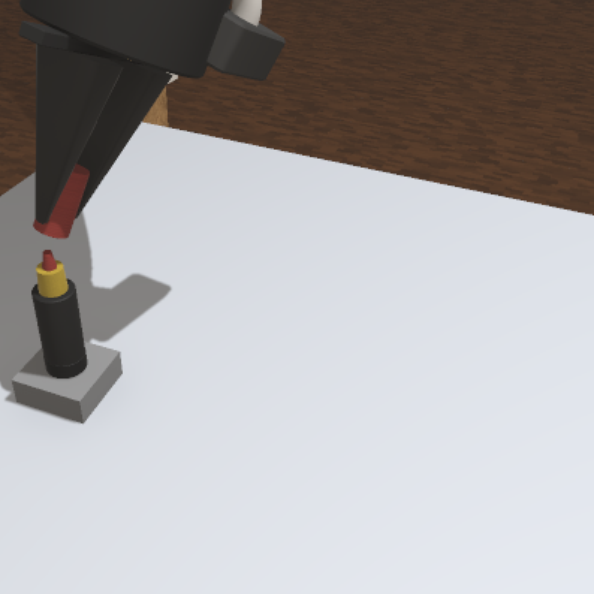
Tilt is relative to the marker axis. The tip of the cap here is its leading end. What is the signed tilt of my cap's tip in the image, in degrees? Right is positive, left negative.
-25°
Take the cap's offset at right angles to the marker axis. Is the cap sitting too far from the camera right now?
Yes
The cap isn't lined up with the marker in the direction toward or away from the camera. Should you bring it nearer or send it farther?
Nearer
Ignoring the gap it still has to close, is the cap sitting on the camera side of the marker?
No
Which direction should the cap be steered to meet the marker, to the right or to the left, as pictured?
It should be steered to the left.
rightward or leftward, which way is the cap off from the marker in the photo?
rightward
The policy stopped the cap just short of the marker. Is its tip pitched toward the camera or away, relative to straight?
Its tip is pitched toward the camera.
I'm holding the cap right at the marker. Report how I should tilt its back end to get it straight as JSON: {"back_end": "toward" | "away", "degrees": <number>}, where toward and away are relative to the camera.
{"back_end": "toward", "degrees": 10}
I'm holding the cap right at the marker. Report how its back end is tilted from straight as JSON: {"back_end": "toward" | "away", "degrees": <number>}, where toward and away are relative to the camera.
{"back_end": "away", "degrees": 10}
